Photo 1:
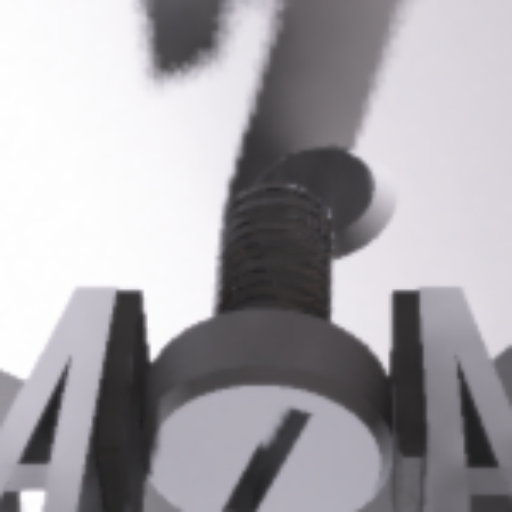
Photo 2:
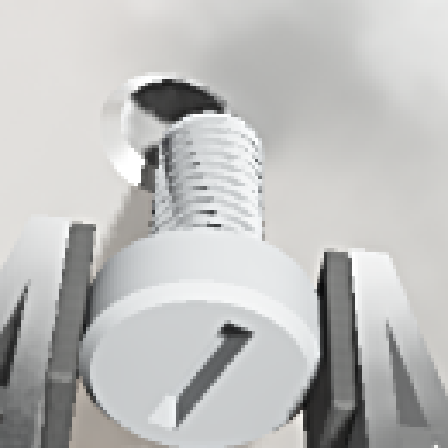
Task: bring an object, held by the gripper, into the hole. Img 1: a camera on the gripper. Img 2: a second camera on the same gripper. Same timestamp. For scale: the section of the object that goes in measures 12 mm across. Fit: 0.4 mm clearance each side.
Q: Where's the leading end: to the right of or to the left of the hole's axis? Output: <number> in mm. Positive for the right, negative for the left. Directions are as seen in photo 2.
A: 4.6
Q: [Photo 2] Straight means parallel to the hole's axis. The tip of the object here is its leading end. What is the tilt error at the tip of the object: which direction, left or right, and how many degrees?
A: Left, 11°
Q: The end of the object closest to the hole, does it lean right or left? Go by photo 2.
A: It leans left.
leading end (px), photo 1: x=276, y=222
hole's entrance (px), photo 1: x=319, y=207
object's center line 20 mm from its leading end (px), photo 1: x=270, y=359
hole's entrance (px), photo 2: x=171, y=137
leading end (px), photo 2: x=210, y=151
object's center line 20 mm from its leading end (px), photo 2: x=204, y=278
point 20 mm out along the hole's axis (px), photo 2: x=124, y=247
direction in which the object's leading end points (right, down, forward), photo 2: [-0.01, -0.61, 0.80]
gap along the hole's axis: 1.2 mm
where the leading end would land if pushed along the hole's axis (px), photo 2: x=213, y=145
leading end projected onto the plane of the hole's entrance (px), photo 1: x=274, y=214
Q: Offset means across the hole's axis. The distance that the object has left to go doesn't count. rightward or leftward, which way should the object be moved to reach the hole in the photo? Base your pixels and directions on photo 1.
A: rightward
